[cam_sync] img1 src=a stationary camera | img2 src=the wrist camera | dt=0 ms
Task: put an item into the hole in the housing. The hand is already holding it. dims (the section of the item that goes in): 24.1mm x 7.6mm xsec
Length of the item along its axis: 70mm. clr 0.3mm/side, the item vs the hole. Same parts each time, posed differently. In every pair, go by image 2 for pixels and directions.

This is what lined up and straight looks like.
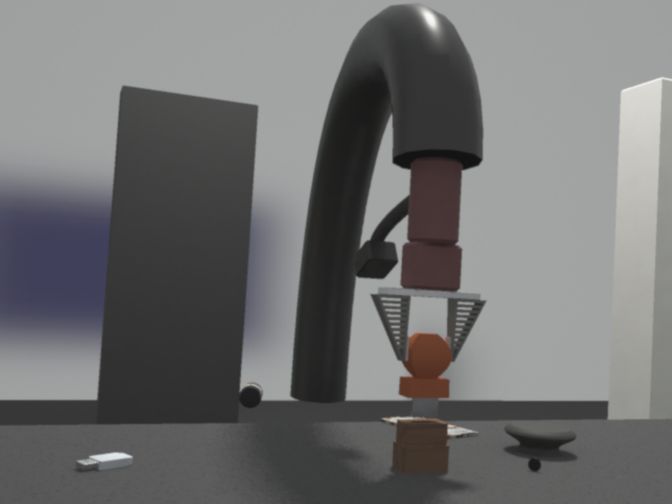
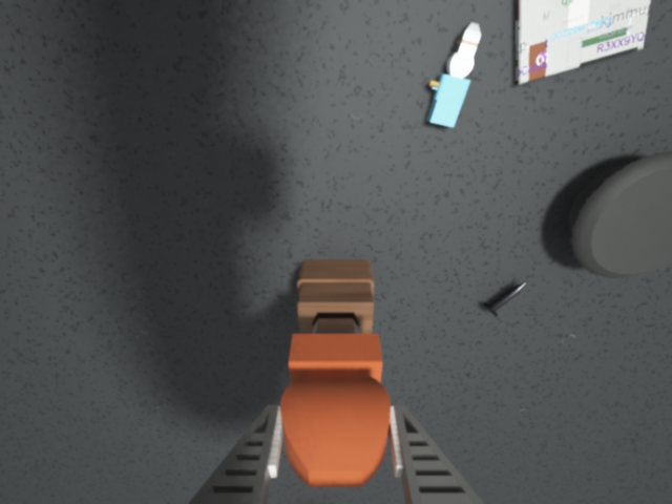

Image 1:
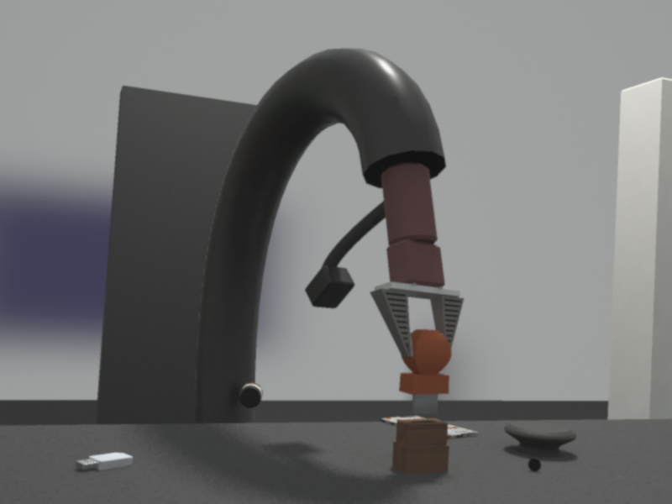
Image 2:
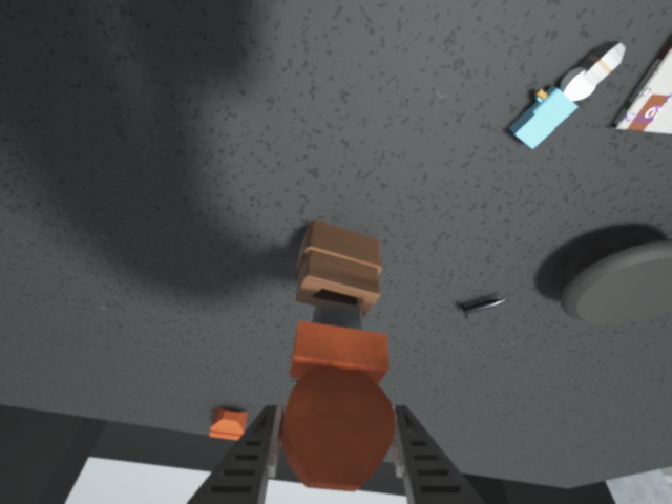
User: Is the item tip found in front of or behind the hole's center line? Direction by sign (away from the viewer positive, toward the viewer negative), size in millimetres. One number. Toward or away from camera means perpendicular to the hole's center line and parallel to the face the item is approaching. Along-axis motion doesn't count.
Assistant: -1.6
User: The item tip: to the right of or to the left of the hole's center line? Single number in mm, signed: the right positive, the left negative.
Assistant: 1.6
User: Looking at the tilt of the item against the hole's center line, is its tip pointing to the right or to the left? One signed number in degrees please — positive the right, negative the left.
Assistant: 0
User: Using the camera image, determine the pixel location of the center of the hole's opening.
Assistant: (337, 298)
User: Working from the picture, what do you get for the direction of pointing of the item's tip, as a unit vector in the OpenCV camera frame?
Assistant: [0.04, -0.69, 0.72]
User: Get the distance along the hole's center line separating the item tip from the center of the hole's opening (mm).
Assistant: 6.6 mm

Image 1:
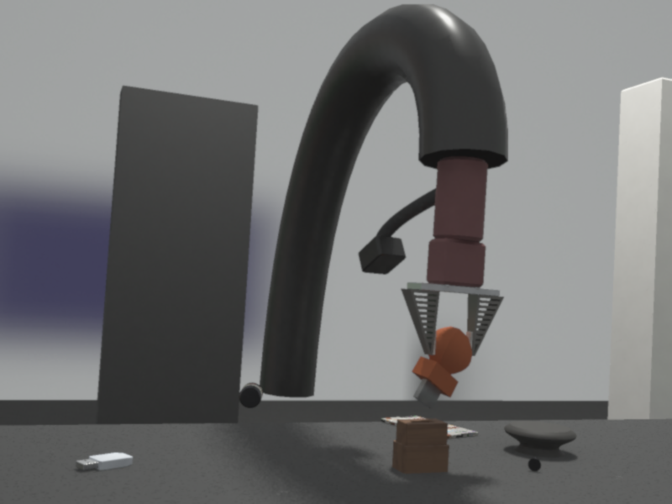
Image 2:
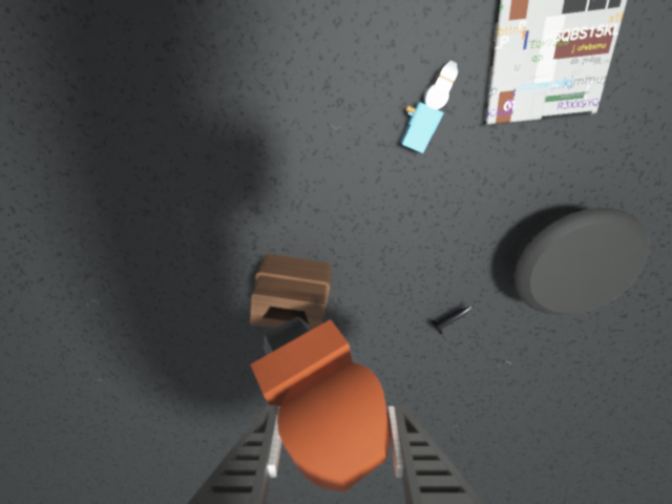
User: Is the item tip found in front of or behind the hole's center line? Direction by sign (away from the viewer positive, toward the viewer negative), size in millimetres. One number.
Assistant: -3.9
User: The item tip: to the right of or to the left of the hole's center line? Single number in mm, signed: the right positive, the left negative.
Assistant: 0.1
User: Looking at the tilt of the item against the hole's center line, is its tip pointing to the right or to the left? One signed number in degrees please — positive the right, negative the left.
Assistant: -30
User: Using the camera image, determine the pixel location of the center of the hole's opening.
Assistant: (286, 315)
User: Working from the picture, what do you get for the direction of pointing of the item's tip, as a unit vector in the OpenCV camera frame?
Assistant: [-0.49, -0.45, 0.74]
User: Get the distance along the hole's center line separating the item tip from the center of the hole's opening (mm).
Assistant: 15.2 mm

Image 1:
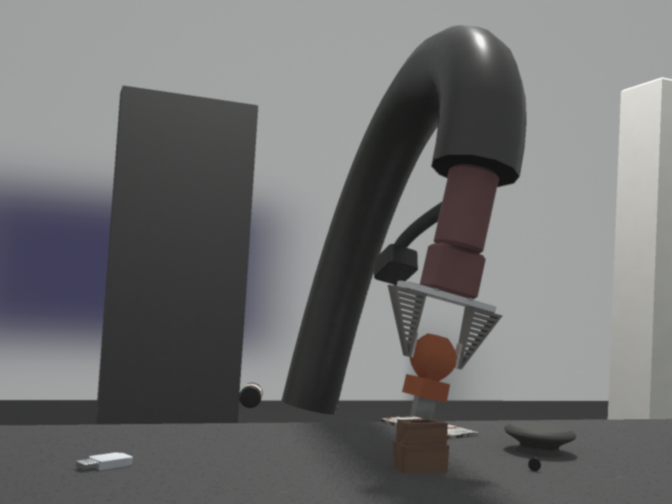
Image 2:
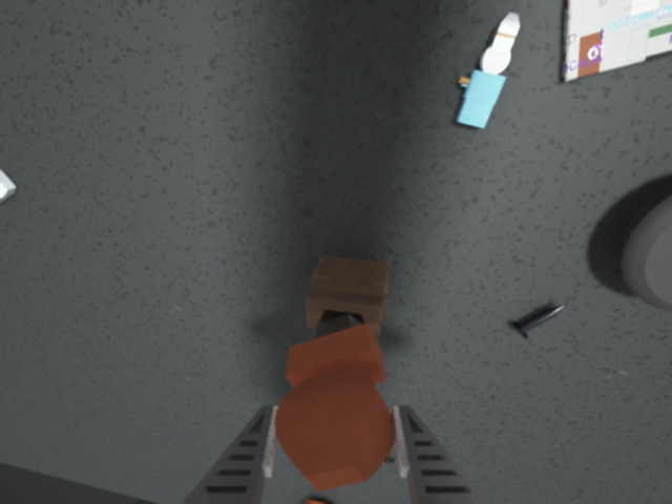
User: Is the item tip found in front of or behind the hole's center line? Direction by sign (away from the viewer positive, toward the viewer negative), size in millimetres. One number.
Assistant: 1.6
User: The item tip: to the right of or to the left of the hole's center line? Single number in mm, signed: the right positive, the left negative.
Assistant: -2.7
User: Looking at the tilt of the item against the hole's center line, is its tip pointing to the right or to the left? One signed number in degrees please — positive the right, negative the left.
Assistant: -11
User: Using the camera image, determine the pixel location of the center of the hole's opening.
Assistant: (342, 318)
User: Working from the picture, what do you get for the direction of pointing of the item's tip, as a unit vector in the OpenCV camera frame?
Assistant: [0.00, -0.48, 0.88]
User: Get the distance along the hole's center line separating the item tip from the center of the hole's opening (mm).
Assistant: 3.4 mm

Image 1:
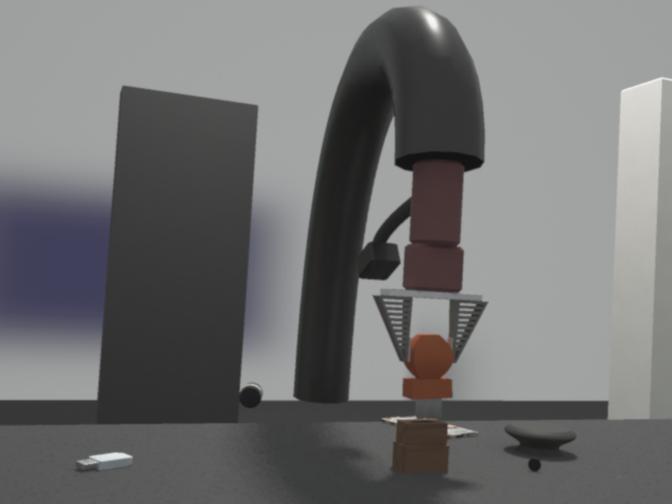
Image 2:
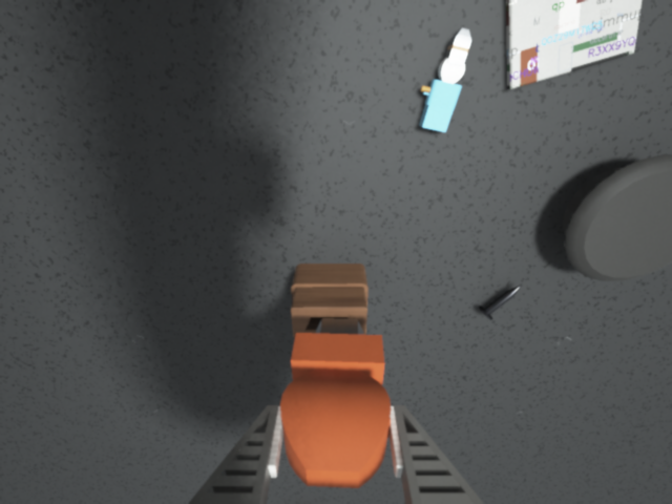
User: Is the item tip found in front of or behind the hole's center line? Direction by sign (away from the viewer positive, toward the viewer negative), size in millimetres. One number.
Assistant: -2.4
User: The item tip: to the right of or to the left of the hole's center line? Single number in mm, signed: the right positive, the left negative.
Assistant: 5.4
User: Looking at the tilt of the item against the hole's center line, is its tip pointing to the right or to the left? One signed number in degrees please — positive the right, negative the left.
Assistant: 2
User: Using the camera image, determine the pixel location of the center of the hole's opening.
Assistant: (329, 324)
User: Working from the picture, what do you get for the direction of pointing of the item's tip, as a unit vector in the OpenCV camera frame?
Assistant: [0.04, -0.48, 0.88]
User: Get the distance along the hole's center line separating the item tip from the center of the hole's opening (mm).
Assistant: 2.7 mm
